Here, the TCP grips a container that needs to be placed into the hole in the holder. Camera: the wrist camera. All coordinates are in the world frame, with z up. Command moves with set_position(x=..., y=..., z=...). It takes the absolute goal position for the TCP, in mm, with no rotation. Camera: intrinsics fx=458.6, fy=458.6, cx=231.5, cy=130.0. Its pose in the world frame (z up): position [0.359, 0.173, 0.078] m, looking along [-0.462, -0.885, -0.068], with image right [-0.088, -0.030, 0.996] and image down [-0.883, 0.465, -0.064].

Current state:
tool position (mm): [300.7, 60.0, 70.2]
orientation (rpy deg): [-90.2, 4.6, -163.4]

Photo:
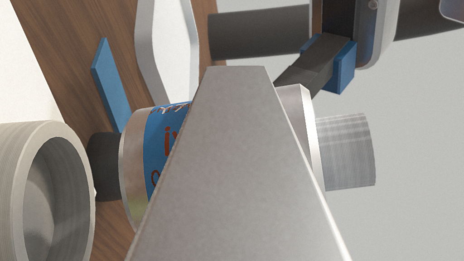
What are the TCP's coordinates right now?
[300.7, 60.0, 70.2]
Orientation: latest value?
[-90.2, 4.6, -163.4]
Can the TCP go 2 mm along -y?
set_position(x=300.7, y=58.0, z=70.2)
